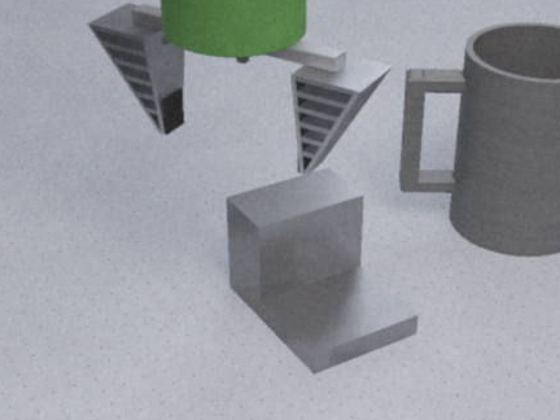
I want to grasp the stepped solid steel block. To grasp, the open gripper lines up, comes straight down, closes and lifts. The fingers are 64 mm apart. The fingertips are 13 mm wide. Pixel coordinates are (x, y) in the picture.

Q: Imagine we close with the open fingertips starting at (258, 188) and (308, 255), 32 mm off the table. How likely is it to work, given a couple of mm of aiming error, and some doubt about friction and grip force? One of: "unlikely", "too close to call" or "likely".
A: likely
